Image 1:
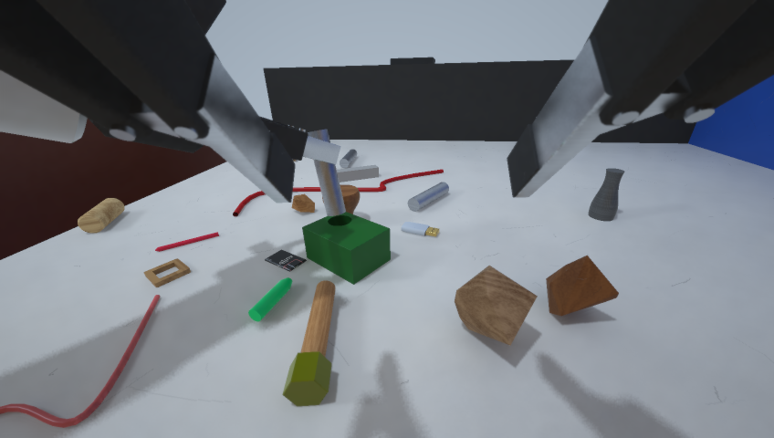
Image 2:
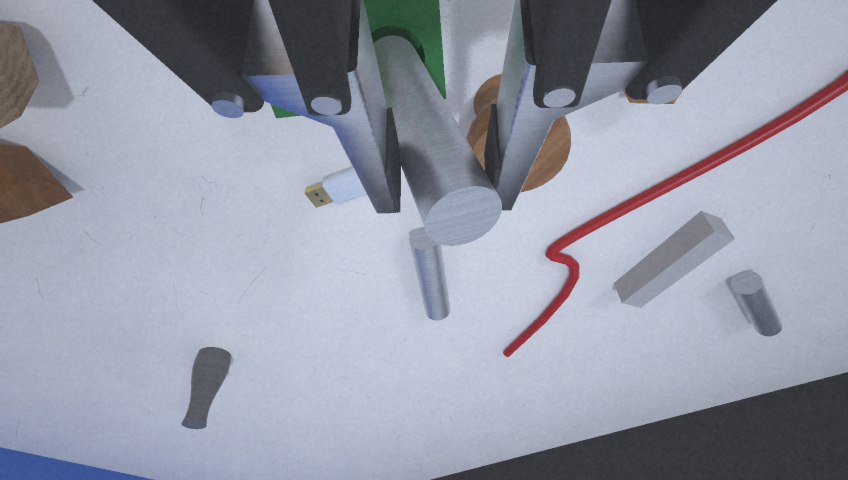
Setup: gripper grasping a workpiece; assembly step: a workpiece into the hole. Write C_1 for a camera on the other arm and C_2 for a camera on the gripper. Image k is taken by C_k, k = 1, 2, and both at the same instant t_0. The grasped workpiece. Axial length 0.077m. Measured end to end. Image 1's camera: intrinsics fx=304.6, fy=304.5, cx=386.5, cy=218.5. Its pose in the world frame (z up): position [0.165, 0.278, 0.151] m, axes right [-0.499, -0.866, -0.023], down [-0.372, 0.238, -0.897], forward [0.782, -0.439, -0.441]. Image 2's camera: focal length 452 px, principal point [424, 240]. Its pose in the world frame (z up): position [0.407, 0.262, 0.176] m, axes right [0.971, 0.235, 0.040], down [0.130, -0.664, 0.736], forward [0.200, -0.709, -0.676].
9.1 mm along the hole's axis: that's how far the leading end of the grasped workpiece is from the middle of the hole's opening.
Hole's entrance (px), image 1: [339, 220]
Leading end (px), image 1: [336, 213]
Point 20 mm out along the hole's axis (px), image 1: [337, 201]
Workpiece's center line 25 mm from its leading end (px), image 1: [330, 187]
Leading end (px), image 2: [391, 63]
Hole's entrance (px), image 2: [392, 59]
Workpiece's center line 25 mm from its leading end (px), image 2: [409, 101]
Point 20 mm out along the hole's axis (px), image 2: [391, 87]
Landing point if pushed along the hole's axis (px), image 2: [391, 50]
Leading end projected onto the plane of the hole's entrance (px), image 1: [337, 221]
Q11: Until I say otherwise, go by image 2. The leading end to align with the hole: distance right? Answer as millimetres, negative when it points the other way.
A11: 0.4
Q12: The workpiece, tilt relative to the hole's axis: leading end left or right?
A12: Left
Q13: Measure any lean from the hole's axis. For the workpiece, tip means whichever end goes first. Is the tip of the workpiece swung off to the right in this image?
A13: No.
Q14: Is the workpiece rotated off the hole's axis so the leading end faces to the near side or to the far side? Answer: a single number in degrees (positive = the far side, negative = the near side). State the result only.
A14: 1
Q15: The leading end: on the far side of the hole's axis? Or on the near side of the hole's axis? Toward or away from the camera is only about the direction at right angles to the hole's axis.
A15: Near side
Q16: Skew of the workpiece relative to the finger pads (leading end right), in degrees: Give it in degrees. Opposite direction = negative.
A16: -16
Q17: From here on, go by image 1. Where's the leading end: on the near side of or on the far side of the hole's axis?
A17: Near side
